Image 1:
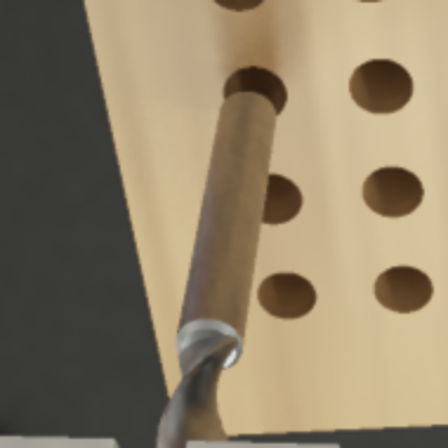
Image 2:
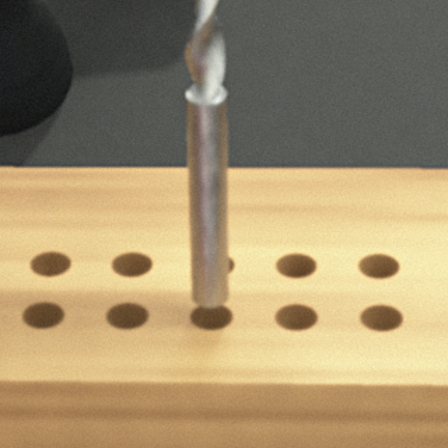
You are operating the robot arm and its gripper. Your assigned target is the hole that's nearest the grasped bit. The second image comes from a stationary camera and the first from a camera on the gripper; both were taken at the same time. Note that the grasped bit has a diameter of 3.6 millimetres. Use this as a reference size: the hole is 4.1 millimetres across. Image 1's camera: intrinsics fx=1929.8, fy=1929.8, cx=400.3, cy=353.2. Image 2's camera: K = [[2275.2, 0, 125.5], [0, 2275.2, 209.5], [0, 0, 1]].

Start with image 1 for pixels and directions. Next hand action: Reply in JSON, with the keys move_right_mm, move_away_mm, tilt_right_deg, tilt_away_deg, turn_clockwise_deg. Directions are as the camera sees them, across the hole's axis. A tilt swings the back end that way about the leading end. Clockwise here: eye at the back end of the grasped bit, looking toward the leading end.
{"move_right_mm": 0.2, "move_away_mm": 0.0, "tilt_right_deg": 0, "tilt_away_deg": 0, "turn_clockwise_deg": 0}

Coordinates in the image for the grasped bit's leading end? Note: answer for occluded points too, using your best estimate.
(248, 113)

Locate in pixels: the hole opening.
(255, 94)

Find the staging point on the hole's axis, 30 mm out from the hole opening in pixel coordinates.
(205, 401)

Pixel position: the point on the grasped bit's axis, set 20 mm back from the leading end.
(215, 309)

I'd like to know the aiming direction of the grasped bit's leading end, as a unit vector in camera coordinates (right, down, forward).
[0.03, -0.63, 0.78]

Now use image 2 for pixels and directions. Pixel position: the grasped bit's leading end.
(210, 298)

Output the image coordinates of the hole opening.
(211, 316)

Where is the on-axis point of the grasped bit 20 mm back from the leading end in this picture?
(206, 123)

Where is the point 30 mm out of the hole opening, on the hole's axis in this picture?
(206, 48)

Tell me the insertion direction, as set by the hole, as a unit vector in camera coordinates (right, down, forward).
[0.04, 0.81, 0.59]

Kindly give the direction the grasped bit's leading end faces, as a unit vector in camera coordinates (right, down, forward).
[0.04, 0.81, 0.59]

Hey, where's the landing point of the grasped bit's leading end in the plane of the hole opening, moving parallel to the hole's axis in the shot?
(210, 318)

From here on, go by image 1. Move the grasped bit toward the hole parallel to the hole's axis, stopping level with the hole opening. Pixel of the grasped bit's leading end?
(251, 93)
